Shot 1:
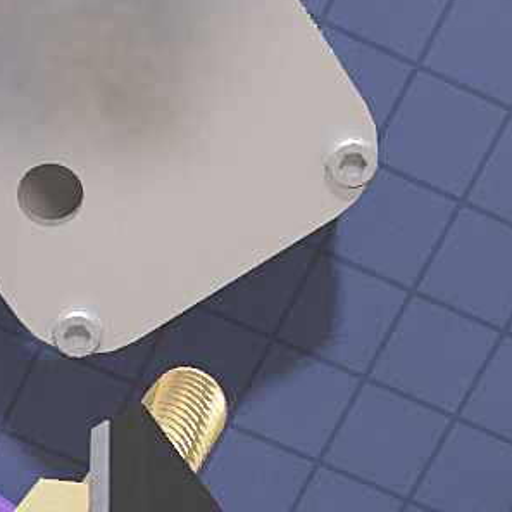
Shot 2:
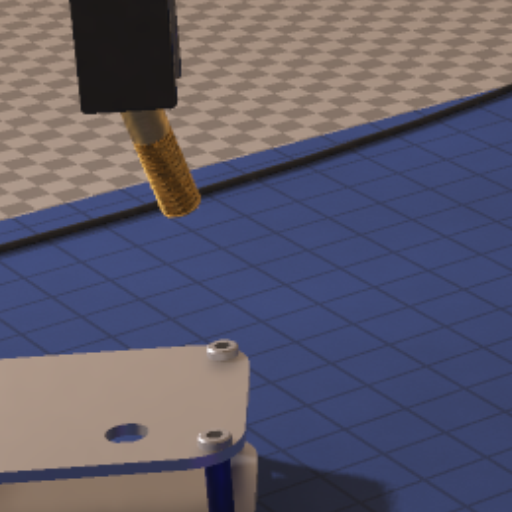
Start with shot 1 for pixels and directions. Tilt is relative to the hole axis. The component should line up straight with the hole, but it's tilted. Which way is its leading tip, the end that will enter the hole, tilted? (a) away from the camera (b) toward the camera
a

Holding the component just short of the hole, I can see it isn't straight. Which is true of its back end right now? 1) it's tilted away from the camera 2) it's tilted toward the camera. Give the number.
2

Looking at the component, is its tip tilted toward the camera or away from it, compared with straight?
away

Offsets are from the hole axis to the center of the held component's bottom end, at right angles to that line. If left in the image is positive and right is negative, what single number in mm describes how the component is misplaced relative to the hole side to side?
-16 mm

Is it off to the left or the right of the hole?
right

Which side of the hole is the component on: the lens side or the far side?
the far side

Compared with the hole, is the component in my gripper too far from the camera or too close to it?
It's too far from the camera.

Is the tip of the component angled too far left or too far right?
Too far right
